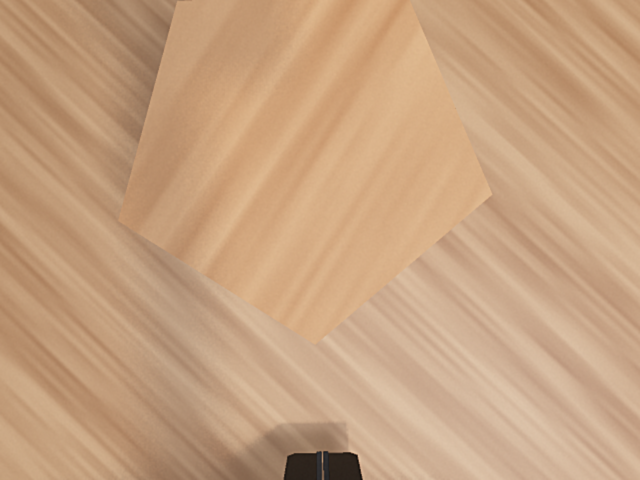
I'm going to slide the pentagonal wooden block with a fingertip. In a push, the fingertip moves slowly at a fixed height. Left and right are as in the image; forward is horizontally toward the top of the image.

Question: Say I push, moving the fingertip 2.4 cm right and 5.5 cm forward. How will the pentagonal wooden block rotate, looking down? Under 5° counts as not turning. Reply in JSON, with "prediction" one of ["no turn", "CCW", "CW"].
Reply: {"prediction": "CCW"}

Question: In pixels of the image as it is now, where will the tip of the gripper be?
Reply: [424, 224]

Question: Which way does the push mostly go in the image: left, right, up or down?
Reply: up

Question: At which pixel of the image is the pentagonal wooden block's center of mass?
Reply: [303, 161]

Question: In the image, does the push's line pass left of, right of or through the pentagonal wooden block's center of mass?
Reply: Right of it
